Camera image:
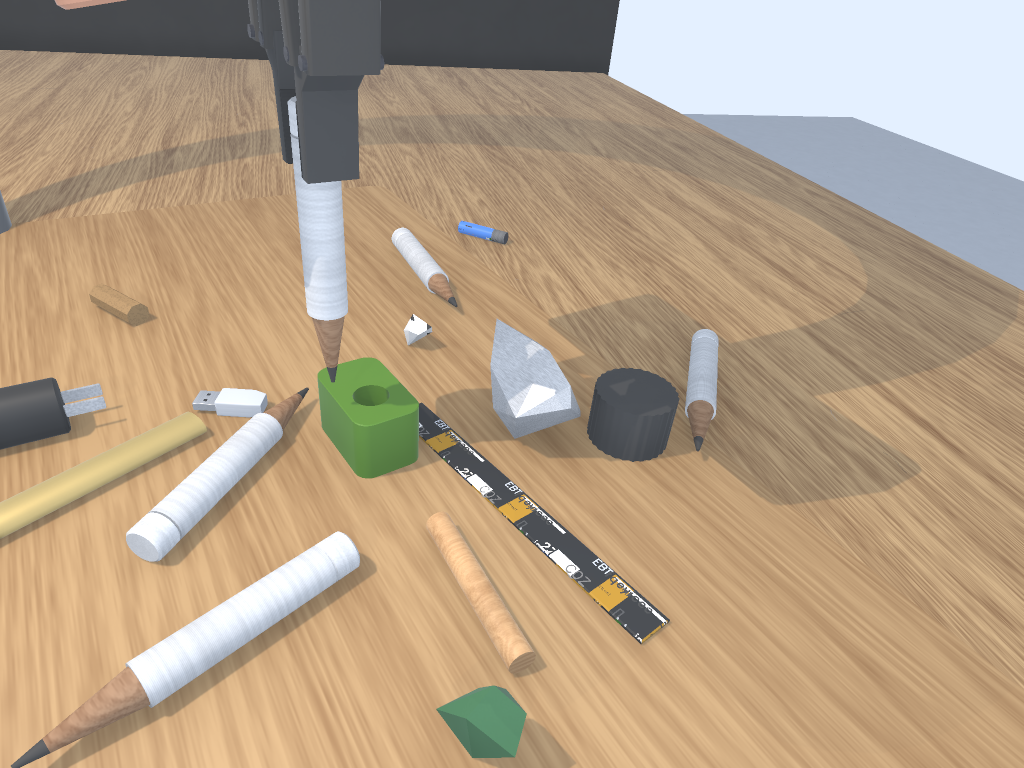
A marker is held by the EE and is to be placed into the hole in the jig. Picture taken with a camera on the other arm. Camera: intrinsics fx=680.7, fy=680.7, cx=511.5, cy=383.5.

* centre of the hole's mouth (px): (371, 395)
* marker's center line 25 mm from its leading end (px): (329, 334)
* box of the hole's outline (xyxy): [352, 385, 389, 406]
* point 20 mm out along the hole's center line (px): (369, 360)
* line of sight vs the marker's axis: 56°
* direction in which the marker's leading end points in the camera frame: [-0.09, 0.82, 0.56]
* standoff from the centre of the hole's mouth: 14.3 mm
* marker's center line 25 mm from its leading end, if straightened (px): (329, 334)
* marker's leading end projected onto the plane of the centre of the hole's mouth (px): (334, 406)
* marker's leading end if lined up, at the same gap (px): (370, 370)
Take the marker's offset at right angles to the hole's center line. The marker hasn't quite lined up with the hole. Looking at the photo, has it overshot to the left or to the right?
It has overshot to the left.
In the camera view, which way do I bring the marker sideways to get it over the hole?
To the right
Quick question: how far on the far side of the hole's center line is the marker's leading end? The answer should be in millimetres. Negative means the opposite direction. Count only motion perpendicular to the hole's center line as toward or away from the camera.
-7.4
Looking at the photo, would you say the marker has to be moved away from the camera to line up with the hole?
Yes
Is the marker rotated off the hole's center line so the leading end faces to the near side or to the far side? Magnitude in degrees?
0°
